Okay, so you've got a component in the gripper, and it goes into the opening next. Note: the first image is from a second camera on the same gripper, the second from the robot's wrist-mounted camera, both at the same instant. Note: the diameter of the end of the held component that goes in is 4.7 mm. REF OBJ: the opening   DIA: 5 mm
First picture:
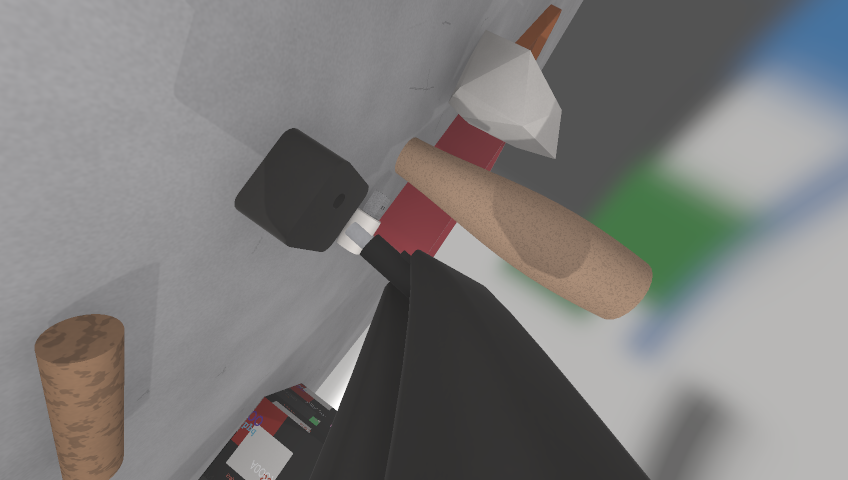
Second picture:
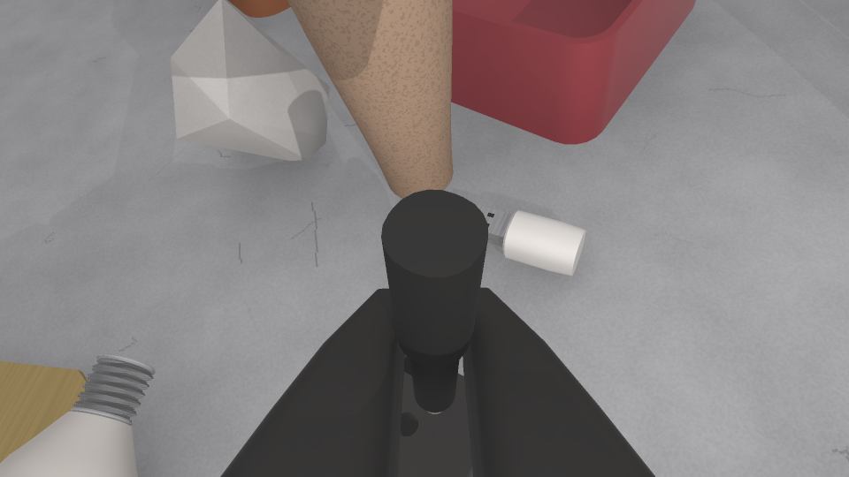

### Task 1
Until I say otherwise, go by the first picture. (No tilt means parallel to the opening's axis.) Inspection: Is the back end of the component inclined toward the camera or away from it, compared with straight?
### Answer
The back end is inclined 4° away from the camera.
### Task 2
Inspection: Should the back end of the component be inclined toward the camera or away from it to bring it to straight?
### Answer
The back end should be inclined 4° toward the camera.
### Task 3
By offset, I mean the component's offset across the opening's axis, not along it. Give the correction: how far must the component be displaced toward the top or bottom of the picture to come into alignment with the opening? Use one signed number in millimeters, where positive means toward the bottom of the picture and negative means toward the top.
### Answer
-4 mm
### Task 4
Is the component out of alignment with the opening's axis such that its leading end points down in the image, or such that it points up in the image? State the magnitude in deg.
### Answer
up, 7°
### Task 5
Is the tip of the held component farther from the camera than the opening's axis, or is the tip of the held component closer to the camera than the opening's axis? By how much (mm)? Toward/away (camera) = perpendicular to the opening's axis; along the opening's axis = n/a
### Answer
farther, 6 mm
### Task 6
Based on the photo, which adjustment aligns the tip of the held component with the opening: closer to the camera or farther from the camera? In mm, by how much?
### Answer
closer, 6 mm
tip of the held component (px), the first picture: (350, 227)
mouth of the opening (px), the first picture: (339, 201)
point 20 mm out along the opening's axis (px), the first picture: (398, 241)
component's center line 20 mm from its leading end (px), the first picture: (402, 273)
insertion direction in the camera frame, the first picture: [-0.83, -0.55, 0.12]
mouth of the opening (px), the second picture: (406, 424)
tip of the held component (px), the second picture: (434, 402)
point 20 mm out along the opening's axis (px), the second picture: (385, 395)
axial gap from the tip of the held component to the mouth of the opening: 5 mm
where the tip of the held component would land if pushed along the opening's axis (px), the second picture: (438, 409)
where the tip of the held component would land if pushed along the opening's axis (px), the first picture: (336, 218)
